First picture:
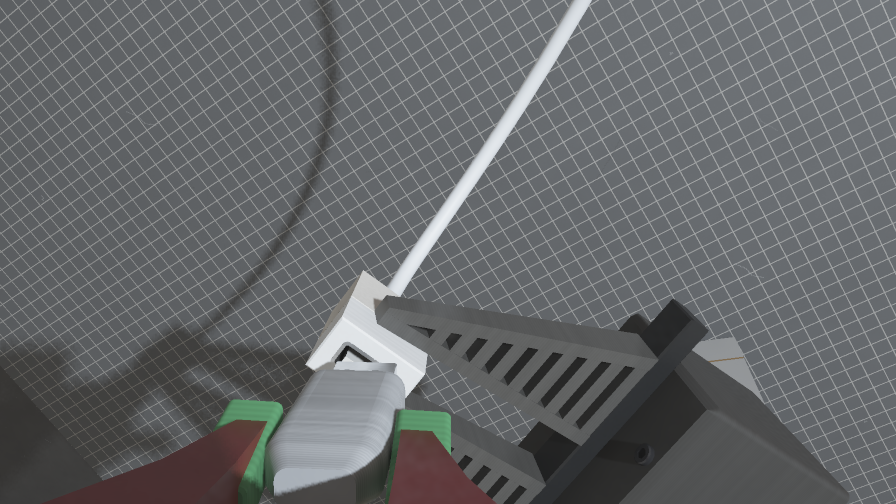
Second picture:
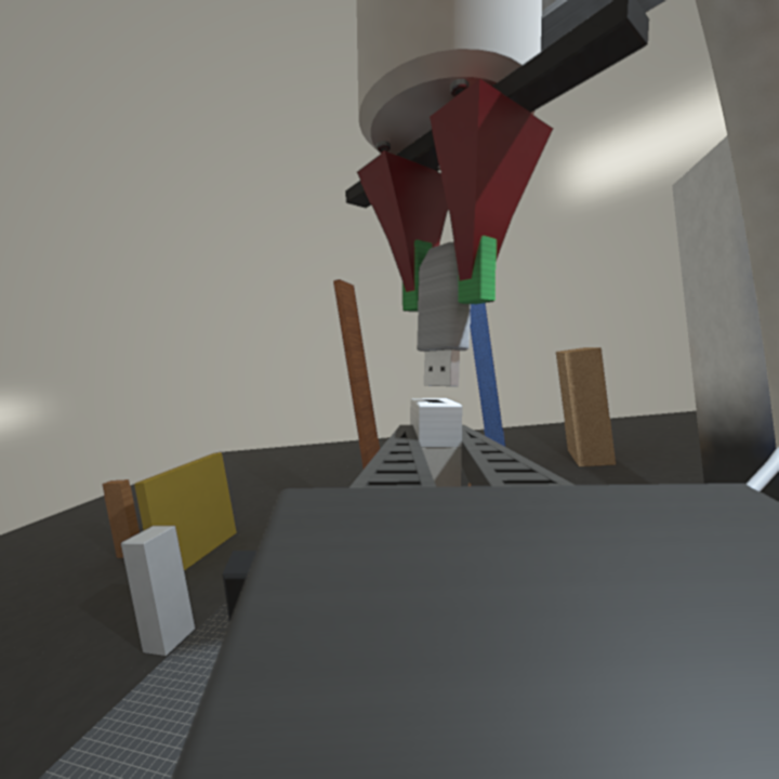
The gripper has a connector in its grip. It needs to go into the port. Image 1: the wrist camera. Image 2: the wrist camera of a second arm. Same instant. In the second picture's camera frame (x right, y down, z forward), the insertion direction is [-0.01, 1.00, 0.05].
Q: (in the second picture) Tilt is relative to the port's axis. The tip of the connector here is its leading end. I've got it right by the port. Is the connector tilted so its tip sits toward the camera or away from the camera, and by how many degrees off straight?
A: Tip toward the camera, 4°

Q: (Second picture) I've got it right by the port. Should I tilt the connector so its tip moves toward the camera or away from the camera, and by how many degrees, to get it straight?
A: Tip away from the camera, 4°

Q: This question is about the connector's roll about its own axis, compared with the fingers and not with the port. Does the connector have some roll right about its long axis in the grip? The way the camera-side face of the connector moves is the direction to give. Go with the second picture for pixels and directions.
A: yes

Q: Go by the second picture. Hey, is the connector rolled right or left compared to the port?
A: right

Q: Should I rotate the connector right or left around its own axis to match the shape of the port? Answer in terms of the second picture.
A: left

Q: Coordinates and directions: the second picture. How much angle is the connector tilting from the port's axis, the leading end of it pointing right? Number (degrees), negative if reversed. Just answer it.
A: -1

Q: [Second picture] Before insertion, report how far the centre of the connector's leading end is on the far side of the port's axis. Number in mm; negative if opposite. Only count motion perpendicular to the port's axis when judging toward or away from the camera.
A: 1

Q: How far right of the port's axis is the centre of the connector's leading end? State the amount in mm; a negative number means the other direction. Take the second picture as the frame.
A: 2

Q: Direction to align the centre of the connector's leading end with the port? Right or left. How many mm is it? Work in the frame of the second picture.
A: 2 mm left
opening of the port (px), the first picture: [364, 370]
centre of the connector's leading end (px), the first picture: [367, 372]
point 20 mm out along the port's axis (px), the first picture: [350, 415]
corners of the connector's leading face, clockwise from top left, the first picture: [337, 360], [397, 362], [397, 384], [337, 382]
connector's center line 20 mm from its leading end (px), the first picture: [349, 413]
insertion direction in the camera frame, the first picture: [0.02, -0.26, 0.96]
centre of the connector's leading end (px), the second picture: [440, 386]
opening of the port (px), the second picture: [434, 401]
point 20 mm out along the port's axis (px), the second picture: [435, 341]
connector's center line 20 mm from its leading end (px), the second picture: [442, 326]
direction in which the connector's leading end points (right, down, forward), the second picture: [-0.04, 1.00, -0.01]
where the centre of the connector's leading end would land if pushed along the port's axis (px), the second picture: [440, 401]
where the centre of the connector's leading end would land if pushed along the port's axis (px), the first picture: [370, 362]
